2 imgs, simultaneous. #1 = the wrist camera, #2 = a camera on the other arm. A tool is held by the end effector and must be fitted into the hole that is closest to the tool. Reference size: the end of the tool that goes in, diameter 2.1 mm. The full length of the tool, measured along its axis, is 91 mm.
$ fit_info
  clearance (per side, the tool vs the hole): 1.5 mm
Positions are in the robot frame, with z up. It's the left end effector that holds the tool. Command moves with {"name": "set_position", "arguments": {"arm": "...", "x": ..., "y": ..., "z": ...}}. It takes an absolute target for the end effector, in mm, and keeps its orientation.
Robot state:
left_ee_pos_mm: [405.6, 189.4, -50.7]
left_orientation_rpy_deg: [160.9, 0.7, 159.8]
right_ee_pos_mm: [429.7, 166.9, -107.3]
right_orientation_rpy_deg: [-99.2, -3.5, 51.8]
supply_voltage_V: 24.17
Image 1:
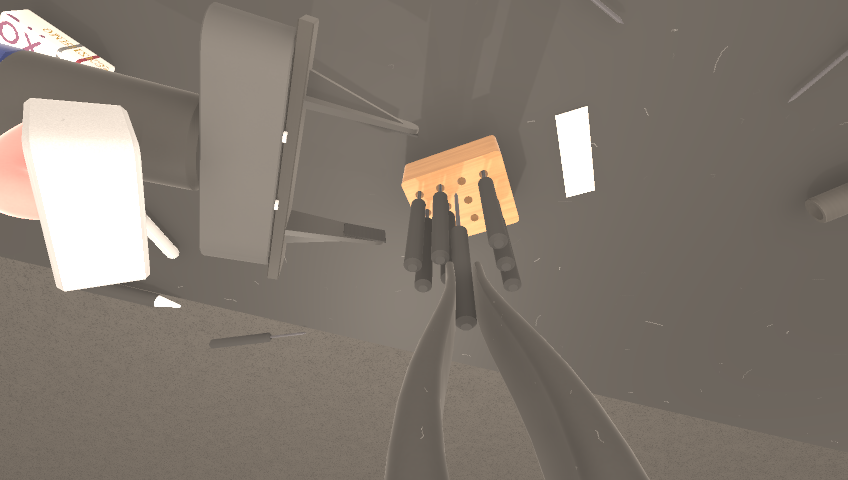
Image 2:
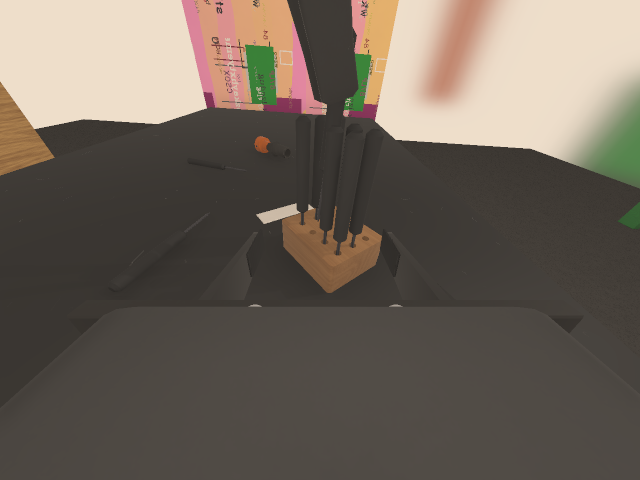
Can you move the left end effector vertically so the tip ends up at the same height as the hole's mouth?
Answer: {"name": "set_position", "arguments": {"arm": "left", "x": 405.6, "y": 189.4, "z": -61.1}}
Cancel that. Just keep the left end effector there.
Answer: {"name": "set_position", "arguments": {"arm": "left", "x": 405.6, "y": 189.4, "z": -50.7}}
